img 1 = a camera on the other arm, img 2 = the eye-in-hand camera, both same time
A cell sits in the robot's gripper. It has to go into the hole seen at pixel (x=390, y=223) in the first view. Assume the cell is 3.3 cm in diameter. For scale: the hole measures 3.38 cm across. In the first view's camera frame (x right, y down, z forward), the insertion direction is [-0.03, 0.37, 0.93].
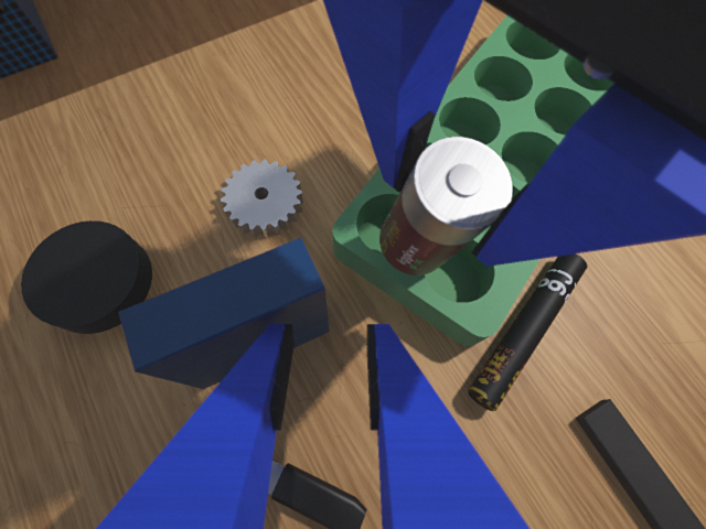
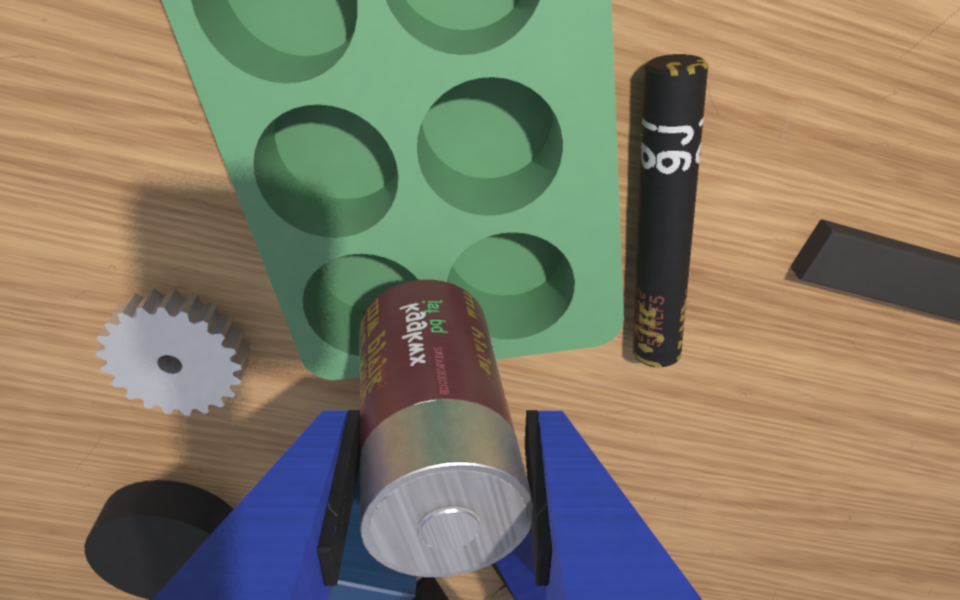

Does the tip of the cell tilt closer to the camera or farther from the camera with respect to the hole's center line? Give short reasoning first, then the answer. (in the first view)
Tip at (414, 241)
50 mm back along its center line: (452, 195)
If it were straight, that would be at (438, 183)
The difference has a component of 6.4 px closer to the camera
At about 2.44 px/mm, that's 6.4 / 2.44 = 2.6 mm
Its back end leans asin(2.6 / 50) = 3° that way, so its tip points farther from the camera
So: farther
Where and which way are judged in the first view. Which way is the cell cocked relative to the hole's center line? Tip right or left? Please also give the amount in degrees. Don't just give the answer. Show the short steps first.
Tip at (414, 241)
50 mm back along its center line: (452, 195)
If it were straight, that would be at (438, 183)
The difference has a component of 16.7 px right
At about 2.89 px/mm, that's 16.7 / 2.89 = 5.8 mm
Its back end leans asin(5.8 / 50) = 7° that way, so its tip points left
So: left, 7 degrees
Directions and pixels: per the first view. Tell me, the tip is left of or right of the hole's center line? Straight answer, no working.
right
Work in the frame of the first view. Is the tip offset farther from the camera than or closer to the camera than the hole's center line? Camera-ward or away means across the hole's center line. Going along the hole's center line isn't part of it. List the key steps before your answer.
The first view: tip at (414, 241), hole at (390, 223)
The second view: tip at (423, 331), hole at (366, 308)
Let g be the gap along the axis, d the offset away from the first view's camera, and s the offset to the right in the first view
s ≈ 13.1 mm
In the first view it looks -5.0 mm out along the axis: 0.46 g + 0.89 d - 0.06 s = -5.0
In the second view it looks 3.2 mm out along the axis: 0.59 g - 0.62 d - 0.52 s = 3.2
Solving: g = 7.8 mm, d = -8.8 mm
So: closer
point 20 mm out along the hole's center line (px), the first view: (396, 204)
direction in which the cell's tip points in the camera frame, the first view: [-0.12, 0.28, 0.95]
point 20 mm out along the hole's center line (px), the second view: (356, 355)
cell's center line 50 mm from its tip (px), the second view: (443, 480)
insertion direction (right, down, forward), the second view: [-0.01, -0.57, 0.82]
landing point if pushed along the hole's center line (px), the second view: (425, 314)
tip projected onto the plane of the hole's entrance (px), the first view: (411, 247)
